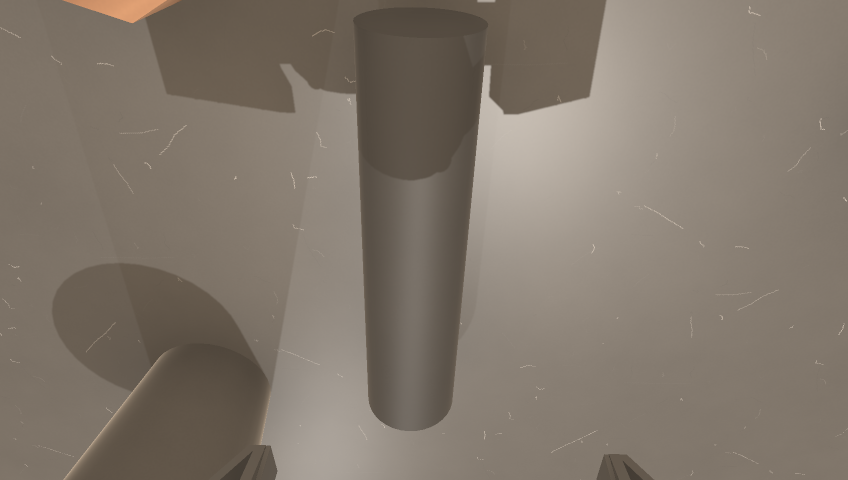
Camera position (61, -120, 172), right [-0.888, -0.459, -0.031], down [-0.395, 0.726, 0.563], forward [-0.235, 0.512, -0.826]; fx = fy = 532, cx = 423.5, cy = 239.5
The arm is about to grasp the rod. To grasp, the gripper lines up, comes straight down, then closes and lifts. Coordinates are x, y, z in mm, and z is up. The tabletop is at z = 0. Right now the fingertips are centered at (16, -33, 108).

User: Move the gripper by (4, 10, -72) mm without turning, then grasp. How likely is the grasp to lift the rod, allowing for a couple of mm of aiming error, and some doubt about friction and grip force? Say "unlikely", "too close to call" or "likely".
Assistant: unlikely

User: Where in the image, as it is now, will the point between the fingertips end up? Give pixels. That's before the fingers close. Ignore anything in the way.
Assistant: (413, 271)

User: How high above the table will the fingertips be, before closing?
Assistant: 36 mm
